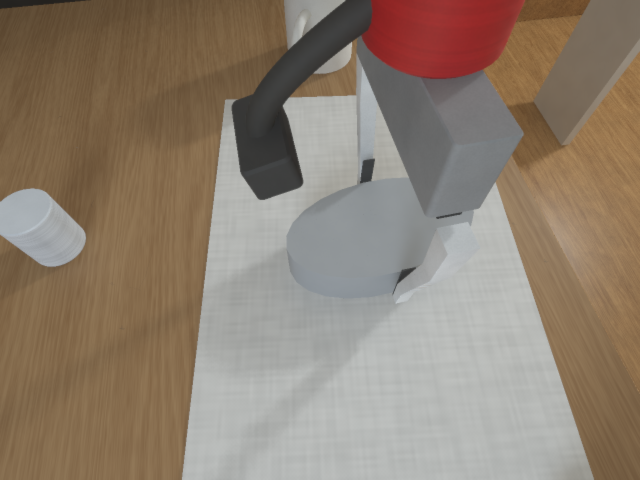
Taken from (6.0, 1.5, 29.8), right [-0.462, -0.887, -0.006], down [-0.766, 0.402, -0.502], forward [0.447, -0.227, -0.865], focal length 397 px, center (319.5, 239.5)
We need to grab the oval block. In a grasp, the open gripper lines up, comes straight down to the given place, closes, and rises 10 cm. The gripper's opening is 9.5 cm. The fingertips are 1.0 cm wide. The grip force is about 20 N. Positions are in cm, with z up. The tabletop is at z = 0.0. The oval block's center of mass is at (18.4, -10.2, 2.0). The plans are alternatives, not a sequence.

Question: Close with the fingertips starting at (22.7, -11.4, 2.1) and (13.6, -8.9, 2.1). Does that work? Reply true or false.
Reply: true

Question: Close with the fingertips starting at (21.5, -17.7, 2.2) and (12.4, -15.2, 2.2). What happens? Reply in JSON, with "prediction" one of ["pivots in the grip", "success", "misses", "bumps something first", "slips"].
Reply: {"prediction": "slips"}

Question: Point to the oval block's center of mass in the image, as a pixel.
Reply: (378, 236)

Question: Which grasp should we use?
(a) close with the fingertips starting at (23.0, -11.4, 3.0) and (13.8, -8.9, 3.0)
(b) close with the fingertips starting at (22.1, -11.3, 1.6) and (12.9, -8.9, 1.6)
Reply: (a)

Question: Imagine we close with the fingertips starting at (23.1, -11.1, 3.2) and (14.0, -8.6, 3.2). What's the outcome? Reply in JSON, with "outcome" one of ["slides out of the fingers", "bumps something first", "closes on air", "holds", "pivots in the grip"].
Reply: {"outcome": "holds"}

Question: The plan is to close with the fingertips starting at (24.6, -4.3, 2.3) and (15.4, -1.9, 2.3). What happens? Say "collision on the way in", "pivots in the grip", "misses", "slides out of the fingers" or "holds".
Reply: slides out of the fingers

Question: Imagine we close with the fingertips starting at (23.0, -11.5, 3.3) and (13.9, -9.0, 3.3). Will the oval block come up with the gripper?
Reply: Yes.
